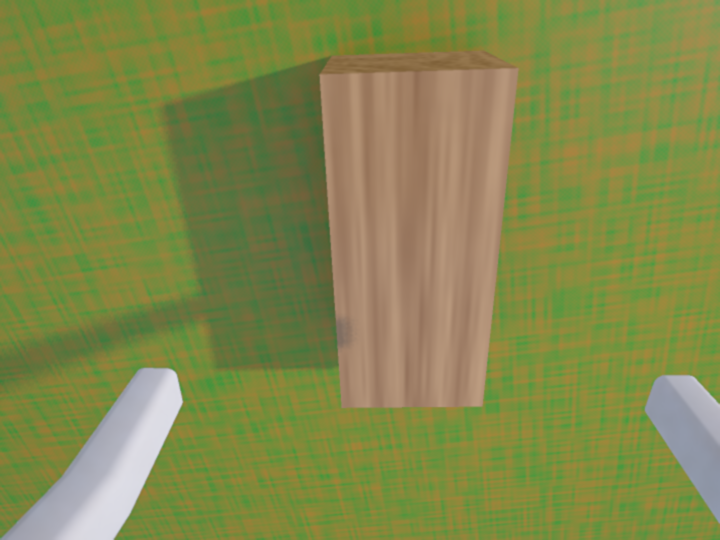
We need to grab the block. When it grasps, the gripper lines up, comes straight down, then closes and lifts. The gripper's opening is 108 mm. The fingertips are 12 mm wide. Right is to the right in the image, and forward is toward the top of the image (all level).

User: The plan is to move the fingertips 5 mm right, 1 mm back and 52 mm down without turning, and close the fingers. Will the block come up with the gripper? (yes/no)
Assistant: no

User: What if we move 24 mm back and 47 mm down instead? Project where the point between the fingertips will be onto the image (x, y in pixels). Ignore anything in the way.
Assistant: (399, 351)

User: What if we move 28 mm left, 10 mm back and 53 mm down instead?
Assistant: (315, 304)
